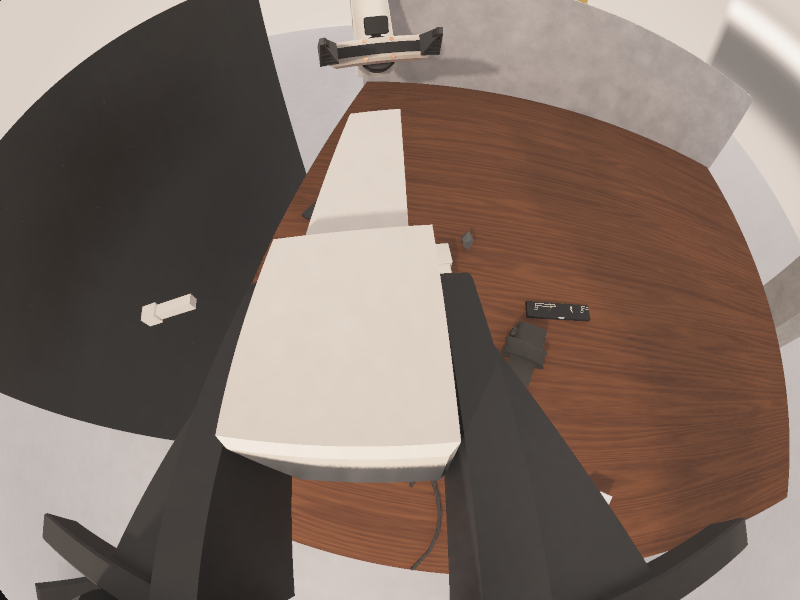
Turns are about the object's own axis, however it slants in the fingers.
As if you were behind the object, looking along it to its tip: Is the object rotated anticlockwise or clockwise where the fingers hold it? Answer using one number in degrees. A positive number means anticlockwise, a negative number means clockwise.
2
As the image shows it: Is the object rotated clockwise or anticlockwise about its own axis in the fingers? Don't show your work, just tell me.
anticlockwise
